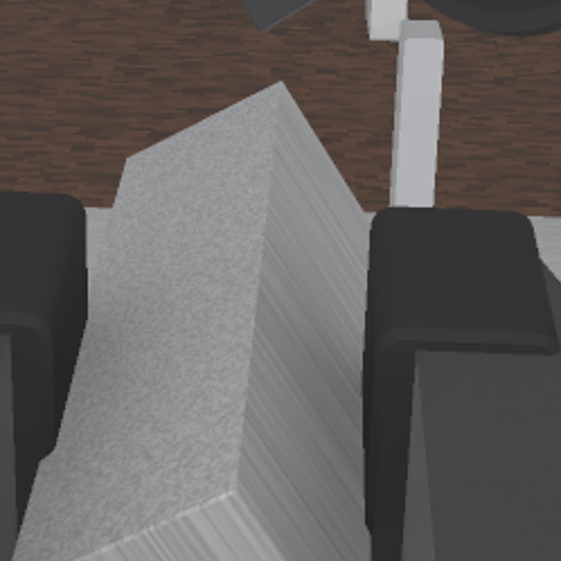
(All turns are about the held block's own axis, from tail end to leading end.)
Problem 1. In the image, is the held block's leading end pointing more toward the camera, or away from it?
away

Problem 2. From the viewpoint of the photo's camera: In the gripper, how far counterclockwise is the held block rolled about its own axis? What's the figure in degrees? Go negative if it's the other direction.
32

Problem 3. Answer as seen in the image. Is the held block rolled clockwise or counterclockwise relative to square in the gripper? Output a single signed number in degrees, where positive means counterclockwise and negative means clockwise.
32
